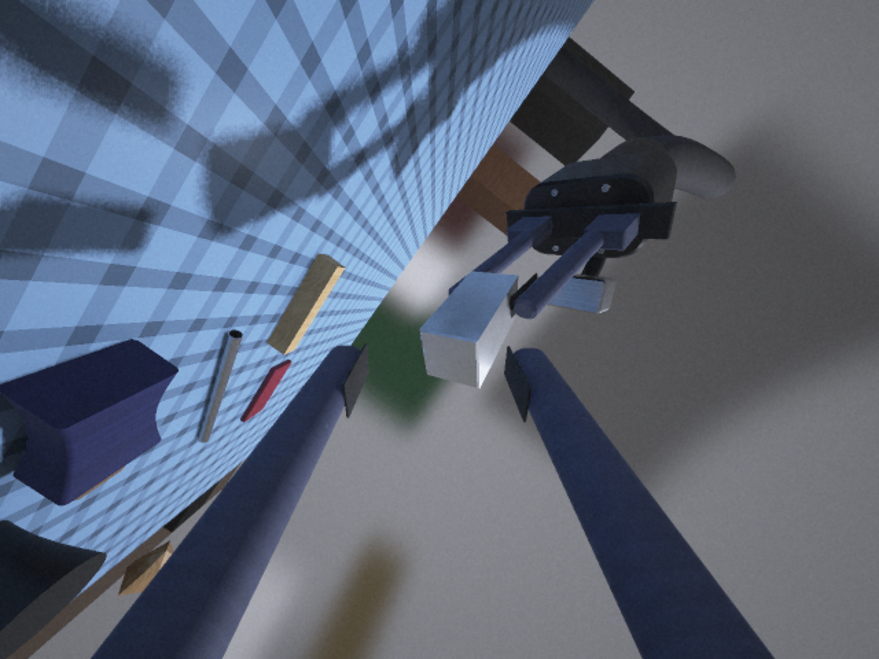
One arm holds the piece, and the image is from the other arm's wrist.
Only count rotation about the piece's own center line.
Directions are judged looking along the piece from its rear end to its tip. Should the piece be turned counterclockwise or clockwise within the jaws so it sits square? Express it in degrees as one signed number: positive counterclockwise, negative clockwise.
-6

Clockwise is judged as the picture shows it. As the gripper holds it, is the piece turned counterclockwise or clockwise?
Clockwise

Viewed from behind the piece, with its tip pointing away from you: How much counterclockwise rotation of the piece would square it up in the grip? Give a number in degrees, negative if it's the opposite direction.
-6
